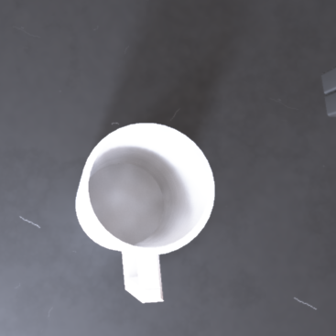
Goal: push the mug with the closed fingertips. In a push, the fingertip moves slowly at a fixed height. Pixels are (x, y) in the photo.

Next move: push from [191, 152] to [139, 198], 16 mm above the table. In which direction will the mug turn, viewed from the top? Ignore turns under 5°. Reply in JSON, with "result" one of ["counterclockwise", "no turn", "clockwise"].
{"result": "no turn"}
